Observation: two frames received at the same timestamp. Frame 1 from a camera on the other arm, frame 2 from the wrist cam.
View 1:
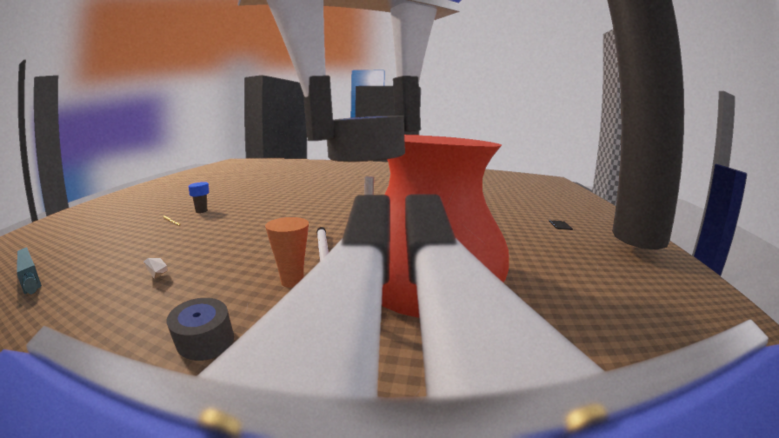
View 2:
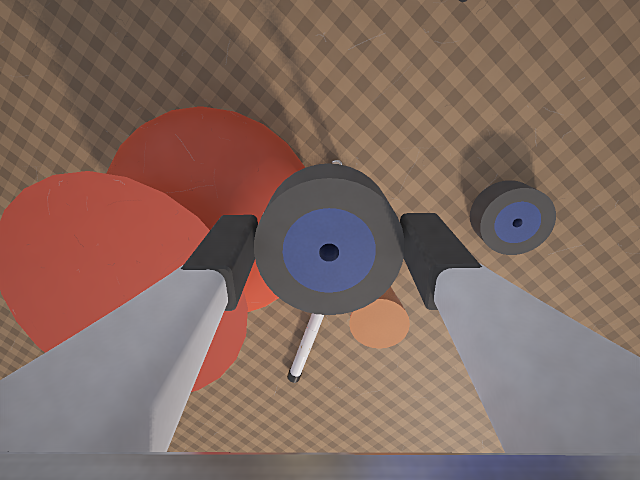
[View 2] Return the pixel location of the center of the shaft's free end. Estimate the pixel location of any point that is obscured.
x=325, y=214

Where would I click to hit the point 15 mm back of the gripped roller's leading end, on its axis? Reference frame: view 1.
x=364, y=125

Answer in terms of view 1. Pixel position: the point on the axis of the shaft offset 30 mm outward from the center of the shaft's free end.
x=370, y=117

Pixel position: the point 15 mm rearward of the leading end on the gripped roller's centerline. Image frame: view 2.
x=328, y=246

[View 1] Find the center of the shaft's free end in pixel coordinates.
x=369, y=177

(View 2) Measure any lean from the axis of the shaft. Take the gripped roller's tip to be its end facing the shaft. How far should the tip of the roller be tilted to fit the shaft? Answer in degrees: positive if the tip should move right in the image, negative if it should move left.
+4°

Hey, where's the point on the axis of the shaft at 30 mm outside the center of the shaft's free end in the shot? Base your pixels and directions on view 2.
x=316, y=250

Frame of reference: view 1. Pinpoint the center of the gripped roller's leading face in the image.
x=366, y=155

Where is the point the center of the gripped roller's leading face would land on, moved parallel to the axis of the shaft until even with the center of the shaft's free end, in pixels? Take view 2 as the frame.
x=330, y=214

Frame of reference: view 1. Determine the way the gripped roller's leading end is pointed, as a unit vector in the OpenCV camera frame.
[0.04, 0.94, 0.34]

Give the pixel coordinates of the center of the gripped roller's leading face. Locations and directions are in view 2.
x=328, y=226

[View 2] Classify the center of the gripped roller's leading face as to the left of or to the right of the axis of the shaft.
right

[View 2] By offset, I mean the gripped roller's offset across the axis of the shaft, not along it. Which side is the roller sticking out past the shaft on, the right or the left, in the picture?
right

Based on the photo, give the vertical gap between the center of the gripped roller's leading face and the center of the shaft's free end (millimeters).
11.0 mm

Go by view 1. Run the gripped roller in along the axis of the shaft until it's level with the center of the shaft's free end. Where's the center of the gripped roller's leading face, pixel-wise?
x=366, y=177
